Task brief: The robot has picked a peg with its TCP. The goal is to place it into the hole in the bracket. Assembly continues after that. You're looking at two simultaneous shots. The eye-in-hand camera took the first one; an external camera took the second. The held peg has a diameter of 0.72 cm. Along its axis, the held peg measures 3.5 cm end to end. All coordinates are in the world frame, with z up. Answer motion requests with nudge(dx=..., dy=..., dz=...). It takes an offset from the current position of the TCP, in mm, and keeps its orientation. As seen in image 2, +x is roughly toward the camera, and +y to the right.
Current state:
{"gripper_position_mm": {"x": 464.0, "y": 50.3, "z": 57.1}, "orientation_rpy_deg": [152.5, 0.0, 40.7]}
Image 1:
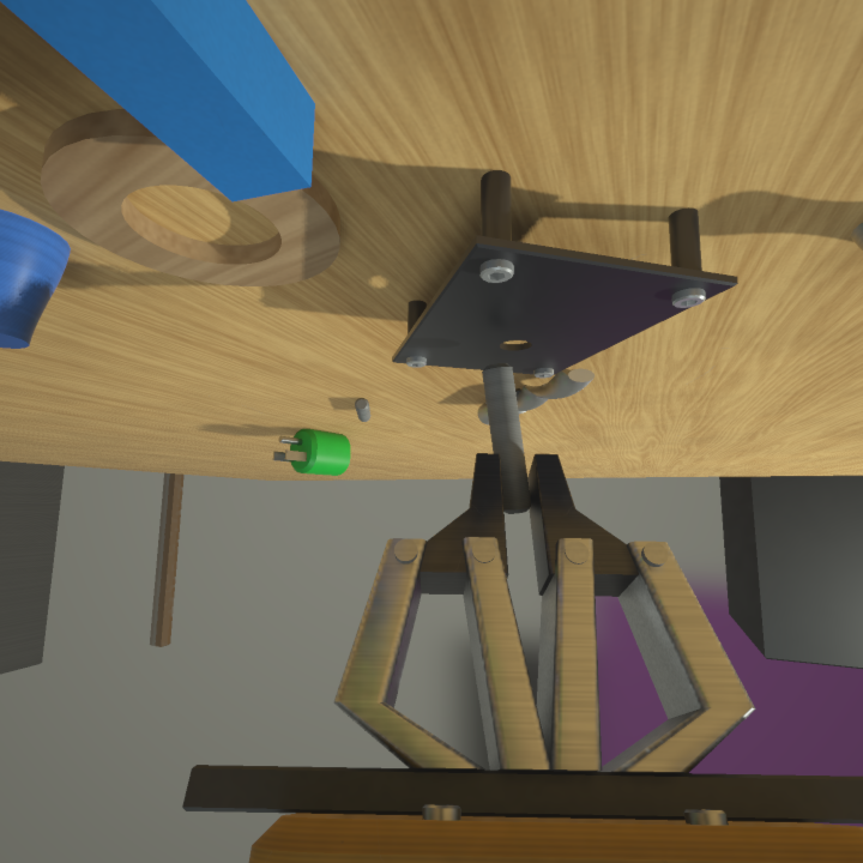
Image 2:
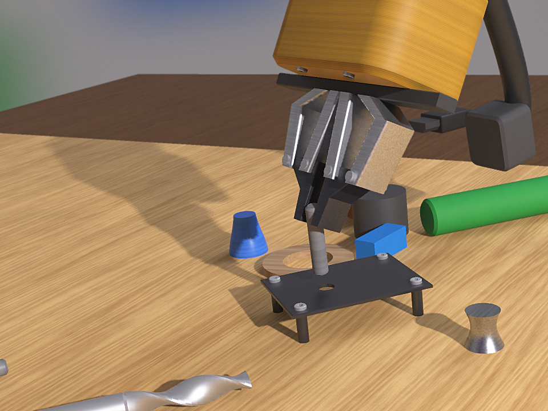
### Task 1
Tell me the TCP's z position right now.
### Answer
57.1 mm
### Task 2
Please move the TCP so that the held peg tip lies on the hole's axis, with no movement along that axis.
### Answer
nudge(dx=4.4, dy=2.2, dz=0.0)
